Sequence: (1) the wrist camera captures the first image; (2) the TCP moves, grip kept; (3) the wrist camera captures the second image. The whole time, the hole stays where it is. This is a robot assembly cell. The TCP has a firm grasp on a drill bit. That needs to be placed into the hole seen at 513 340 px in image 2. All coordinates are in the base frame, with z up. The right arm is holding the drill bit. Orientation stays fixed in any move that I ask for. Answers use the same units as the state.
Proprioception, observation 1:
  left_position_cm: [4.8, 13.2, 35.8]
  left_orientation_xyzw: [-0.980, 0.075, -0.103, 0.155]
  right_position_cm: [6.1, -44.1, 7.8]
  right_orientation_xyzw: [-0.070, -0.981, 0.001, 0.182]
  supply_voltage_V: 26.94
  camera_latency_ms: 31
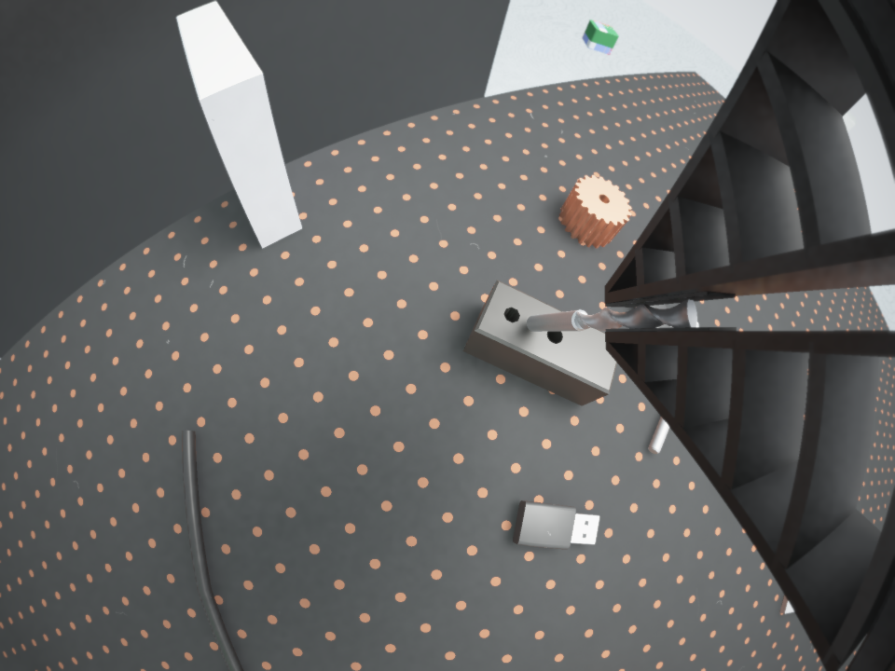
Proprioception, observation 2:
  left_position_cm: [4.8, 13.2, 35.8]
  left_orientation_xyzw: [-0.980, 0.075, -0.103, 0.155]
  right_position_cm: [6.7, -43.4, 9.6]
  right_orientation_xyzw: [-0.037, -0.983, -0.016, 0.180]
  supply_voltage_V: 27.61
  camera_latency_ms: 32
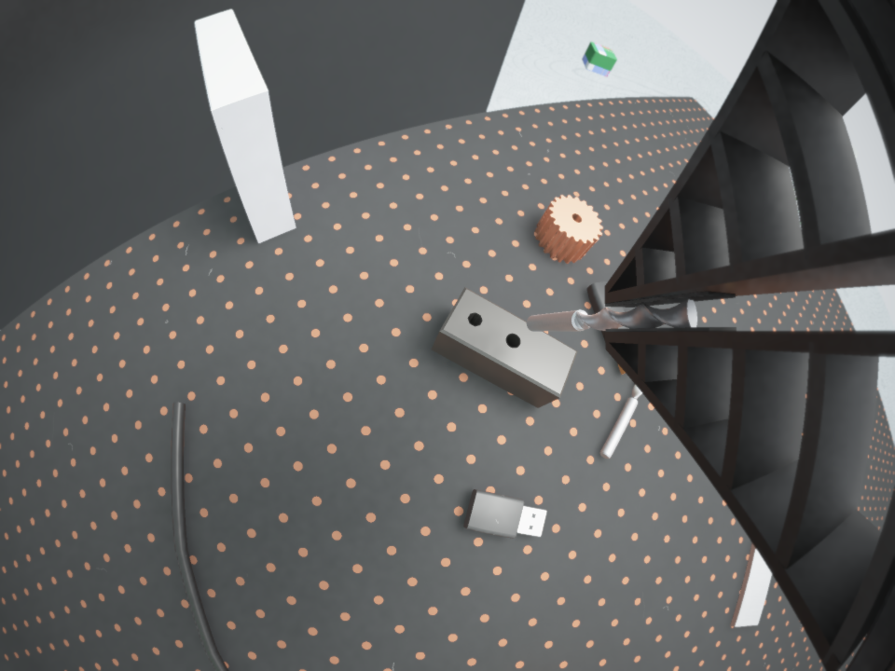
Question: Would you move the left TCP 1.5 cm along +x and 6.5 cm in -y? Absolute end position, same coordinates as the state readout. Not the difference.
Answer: [6.3, 6.7, 35.8]
